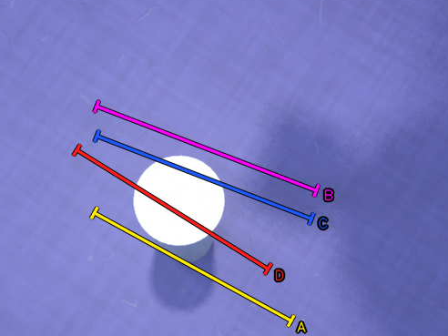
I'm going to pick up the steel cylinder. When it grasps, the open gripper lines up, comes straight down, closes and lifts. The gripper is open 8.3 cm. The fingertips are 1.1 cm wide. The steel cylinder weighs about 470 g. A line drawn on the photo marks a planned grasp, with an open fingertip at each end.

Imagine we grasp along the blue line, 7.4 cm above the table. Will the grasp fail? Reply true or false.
true
